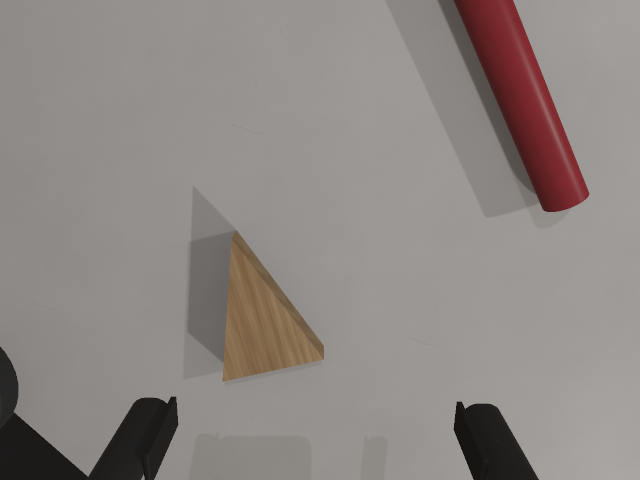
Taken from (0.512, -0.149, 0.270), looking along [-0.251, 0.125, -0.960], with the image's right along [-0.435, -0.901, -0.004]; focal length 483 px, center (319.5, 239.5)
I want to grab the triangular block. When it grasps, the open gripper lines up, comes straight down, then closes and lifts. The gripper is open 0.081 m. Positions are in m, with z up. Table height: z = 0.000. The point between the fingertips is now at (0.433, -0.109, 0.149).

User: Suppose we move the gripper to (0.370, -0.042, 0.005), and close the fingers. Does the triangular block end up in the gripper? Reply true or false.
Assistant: false

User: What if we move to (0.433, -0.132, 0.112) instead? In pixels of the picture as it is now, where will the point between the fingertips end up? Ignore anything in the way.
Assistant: (373, 325)

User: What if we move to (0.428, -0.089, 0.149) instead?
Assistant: (262, 451)

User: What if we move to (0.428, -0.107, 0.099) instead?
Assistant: (316, 345)

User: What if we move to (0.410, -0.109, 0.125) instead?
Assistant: (344, 419)

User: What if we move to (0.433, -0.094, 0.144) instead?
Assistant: (270, 421)

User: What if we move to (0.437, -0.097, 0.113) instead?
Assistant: (281, 355)

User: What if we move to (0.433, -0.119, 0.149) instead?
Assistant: (344, 400)

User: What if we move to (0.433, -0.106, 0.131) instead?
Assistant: (307, 382)
